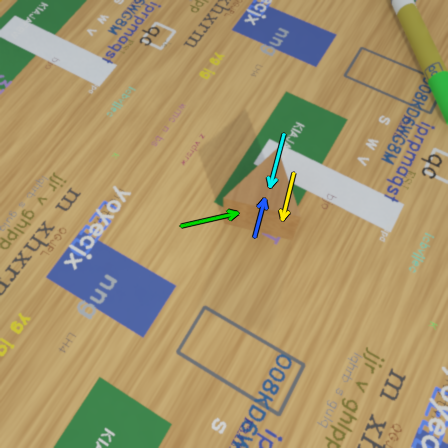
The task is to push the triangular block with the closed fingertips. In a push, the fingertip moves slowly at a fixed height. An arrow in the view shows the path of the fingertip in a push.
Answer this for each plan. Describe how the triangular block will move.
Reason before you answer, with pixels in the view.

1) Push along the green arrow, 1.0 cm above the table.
Center of mass: [264, 200]
Path: [181, 226] to [237, 213]
The line of the push goes through the center of mass.
That leaves almost no lever to turn it.
Answer: It slides along with almost no turn.
